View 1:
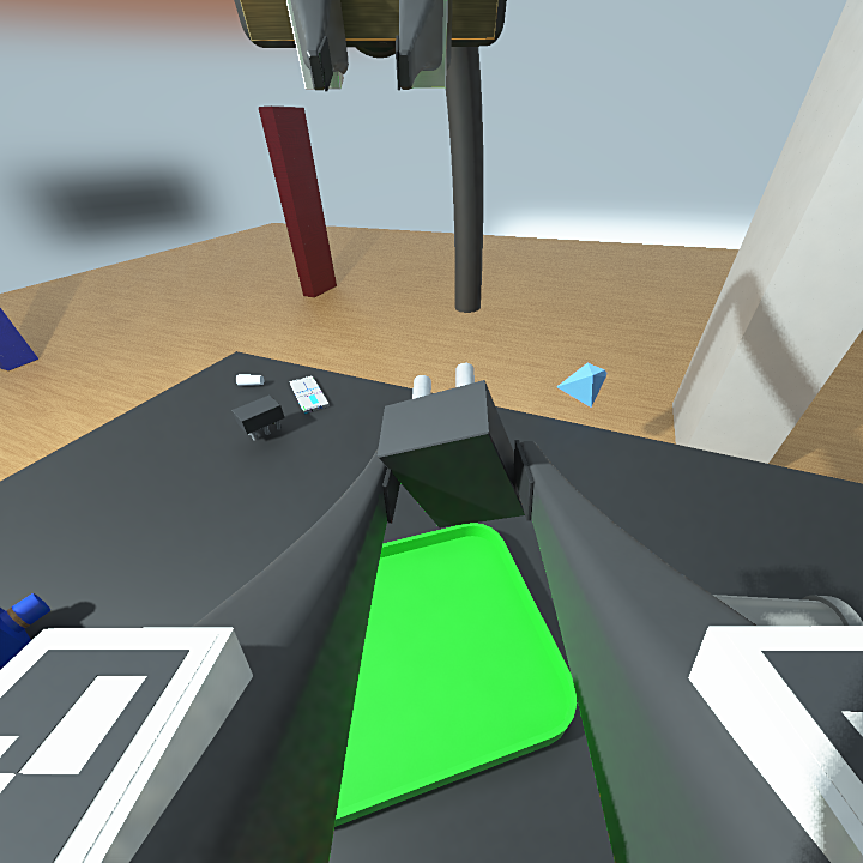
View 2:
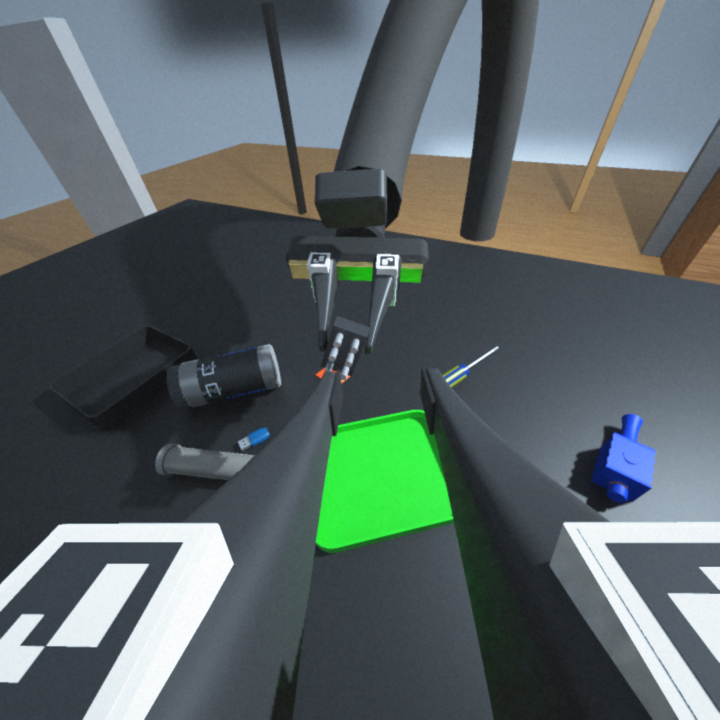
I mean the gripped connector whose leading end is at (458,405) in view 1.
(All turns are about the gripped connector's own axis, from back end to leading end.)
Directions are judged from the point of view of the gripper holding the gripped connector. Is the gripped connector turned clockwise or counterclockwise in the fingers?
counterclockwise

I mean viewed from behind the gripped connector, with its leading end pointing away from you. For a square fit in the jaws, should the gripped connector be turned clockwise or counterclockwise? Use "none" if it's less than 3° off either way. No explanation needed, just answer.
clockwise

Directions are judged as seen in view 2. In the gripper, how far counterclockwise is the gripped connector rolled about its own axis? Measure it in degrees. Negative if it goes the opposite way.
-18.2

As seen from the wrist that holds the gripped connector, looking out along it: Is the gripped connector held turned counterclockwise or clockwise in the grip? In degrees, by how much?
counterclockwise, 18.2°

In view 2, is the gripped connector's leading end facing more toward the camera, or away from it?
toward
